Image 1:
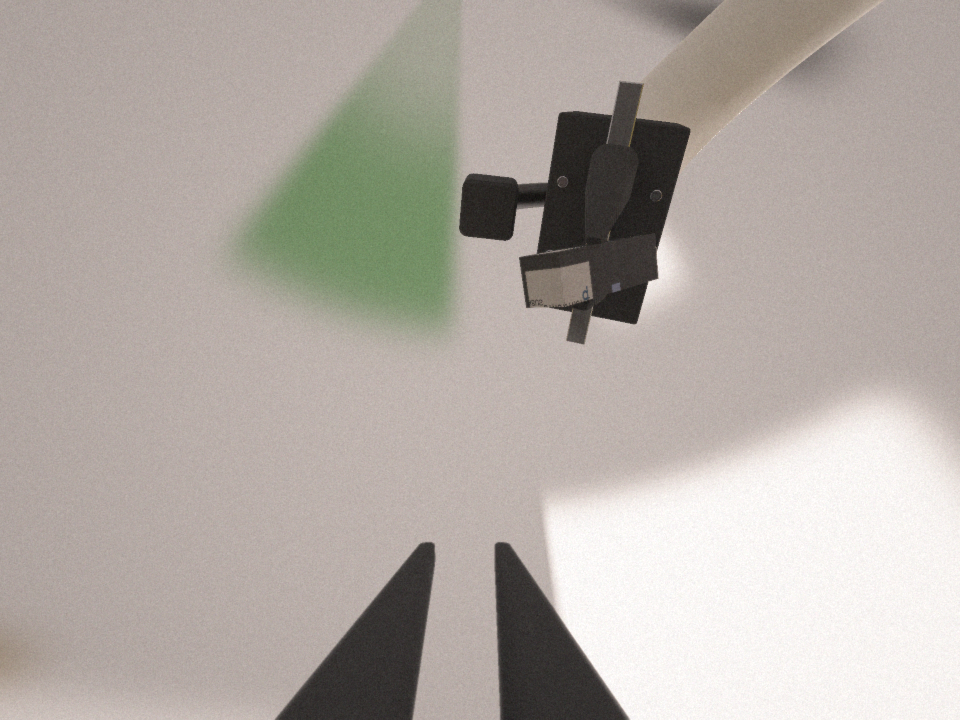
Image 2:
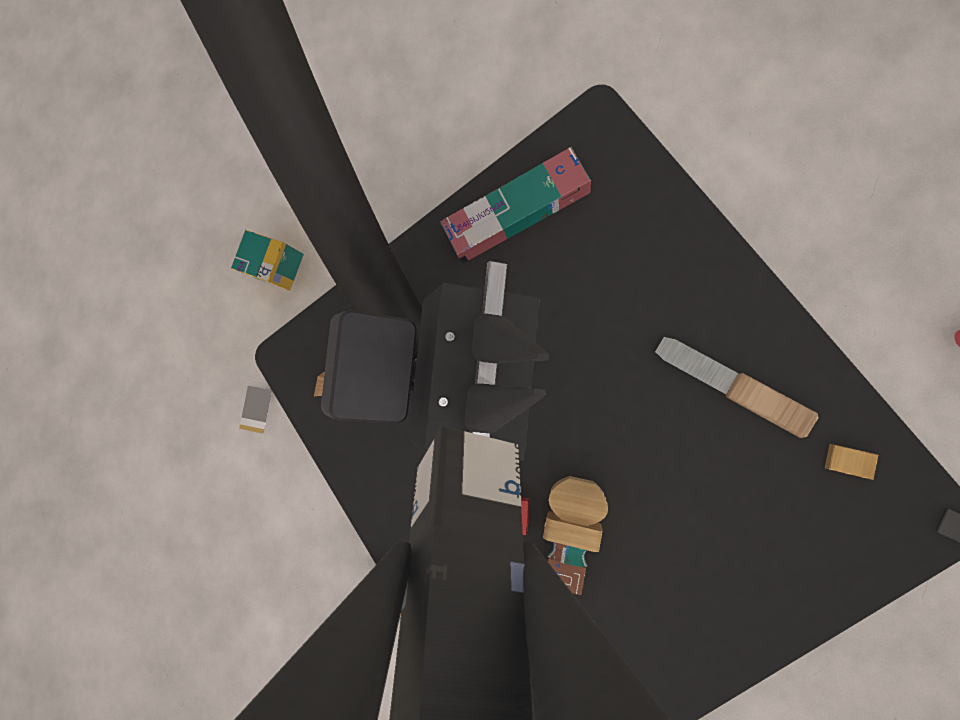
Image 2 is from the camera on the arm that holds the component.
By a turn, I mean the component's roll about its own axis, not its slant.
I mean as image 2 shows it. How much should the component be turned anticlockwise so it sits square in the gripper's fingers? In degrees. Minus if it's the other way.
22

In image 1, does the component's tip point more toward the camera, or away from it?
toward
